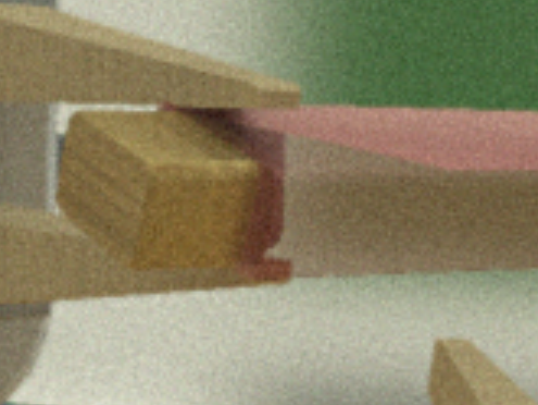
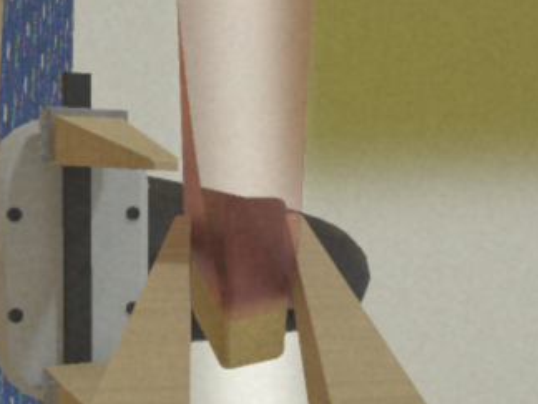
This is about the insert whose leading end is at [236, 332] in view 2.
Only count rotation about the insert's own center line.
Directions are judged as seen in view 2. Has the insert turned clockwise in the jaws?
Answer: no

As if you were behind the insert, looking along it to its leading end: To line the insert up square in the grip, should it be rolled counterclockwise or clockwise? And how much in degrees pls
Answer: 17° clockwise

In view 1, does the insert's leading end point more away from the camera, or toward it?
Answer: toward
